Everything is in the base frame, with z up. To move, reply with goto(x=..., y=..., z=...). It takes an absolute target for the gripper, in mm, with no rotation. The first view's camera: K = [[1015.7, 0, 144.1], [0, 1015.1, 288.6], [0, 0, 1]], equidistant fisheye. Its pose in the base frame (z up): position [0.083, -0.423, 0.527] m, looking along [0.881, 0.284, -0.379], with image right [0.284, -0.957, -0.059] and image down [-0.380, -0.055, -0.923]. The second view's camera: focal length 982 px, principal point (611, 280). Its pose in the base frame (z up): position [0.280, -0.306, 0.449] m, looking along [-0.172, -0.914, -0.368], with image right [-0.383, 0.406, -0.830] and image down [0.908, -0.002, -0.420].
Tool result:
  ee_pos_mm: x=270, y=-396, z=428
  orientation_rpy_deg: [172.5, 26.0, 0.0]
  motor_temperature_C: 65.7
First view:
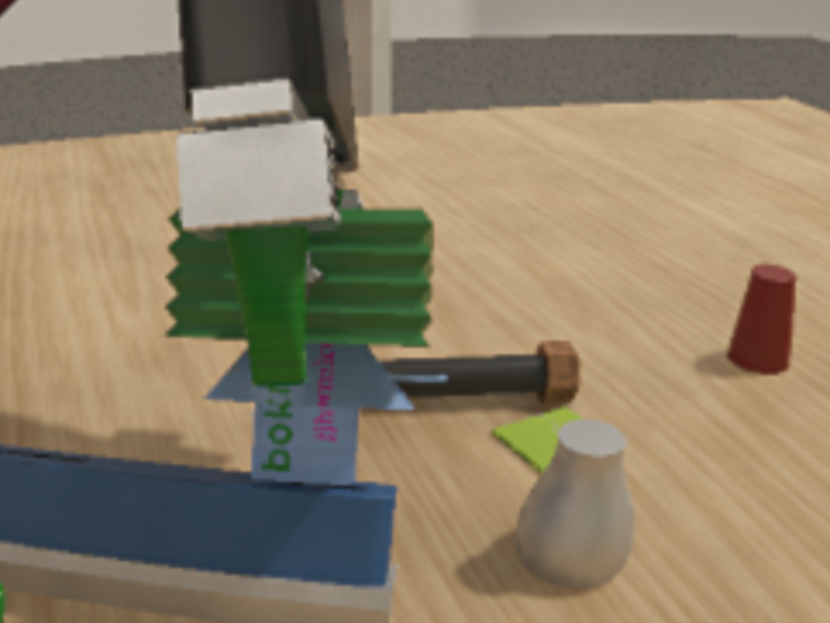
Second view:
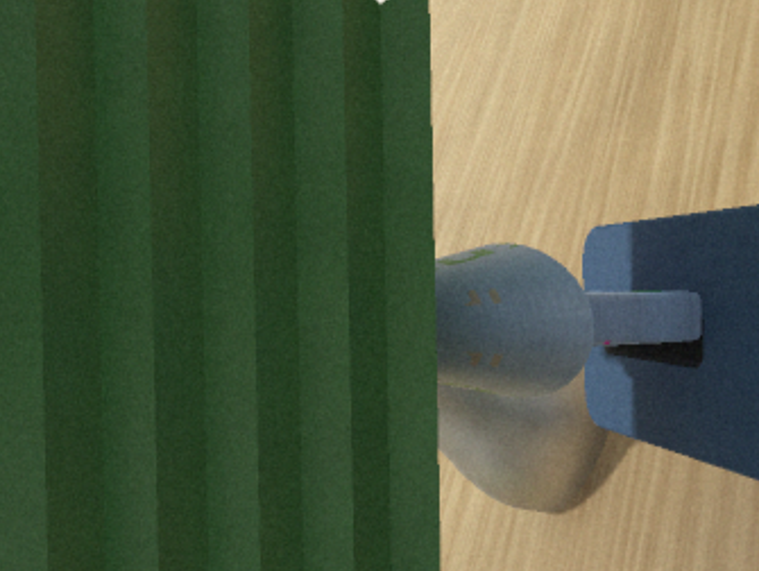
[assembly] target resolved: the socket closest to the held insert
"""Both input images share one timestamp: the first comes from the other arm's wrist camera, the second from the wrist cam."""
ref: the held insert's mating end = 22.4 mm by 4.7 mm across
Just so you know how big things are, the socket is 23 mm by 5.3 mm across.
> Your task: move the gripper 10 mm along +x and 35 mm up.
goto(x=280, y=-396, z=463)
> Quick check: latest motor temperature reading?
65.7 C
